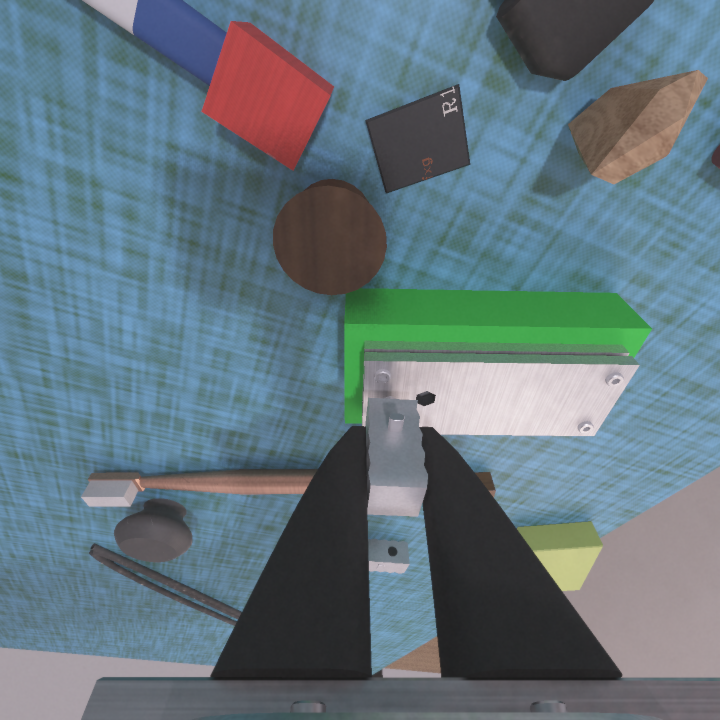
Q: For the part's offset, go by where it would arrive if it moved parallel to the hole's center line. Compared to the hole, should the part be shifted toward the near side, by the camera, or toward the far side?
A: Toward the far side, 2 mm.
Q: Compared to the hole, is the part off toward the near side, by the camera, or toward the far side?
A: Toward the near side, 2 mm.
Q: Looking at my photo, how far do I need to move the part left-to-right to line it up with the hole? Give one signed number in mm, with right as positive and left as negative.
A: +12 mm
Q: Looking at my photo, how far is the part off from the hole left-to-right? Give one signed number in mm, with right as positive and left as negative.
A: -12 mm
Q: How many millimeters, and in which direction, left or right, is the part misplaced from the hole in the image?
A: 12 mm, left
